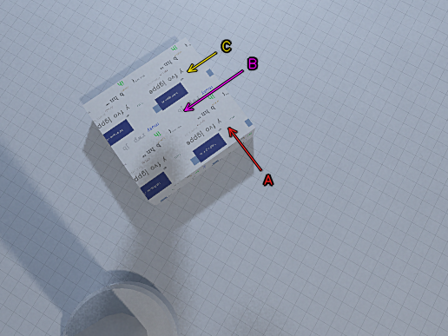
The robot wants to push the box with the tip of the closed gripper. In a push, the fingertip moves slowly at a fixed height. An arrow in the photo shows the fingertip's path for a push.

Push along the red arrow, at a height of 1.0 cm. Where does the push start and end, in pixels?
From (260, 170) to (229, 128)

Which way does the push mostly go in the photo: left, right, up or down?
up

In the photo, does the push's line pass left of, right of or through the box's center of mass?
Right of it

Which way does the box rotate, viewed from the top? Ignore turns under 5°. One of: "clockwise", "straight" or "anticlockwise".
anticlockwise
